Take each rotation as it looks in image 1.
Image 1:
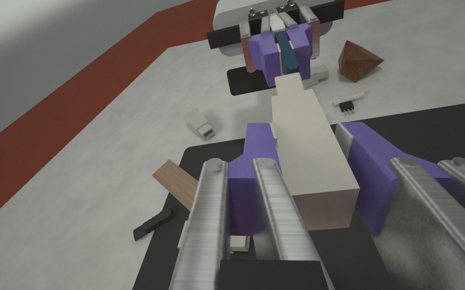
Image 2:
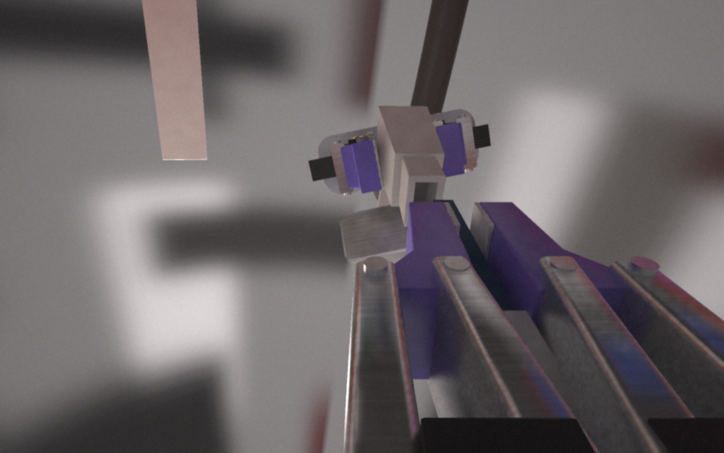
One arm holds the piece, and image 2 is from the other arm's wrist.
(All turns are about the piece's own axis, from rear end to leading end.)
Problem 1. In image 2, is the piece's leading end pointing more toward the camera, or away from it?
toward
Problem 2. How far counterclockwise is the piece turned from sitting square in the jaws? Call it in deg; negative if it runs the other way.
+13
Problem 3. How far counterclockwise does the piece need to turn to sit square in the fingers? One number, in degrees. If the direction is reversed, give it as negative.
-13
